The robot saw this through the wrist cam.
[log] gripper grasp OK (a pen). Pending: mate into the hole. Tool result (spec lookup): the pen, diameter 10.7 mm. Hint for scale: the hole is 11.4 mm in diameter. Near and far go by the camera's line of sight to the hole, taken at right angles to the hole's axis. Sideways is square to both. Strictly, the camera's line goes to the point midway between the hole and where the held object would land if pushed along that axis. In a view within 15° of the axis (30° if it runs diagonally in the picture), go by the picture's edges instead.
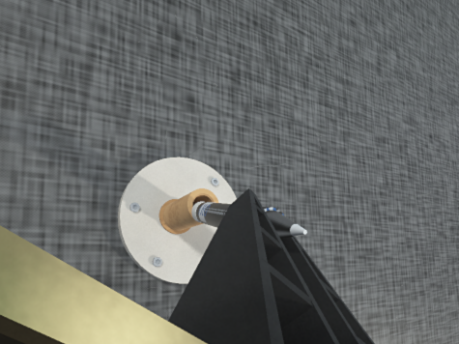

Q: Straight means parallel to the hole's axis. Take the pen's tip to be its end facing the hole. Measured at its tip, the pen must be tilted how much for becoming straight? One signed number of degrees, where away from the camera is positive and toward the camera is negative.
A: -13°

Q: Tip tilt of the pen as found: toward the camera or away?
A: As found, the tip is tilted 13° away from the camera.

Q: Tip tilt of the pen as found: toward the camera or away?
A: As found, the tip is tilted 13° away from the camera.

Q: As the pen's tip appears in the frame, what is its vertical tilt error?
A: Tip tilted up

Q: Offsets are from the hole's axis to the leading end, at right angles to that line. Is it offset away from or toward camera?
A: Toward

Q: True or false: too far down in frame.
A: True

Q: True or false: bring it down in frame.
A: False

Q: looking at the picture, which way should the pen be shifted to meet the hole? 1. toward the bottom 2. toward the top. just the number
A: 2
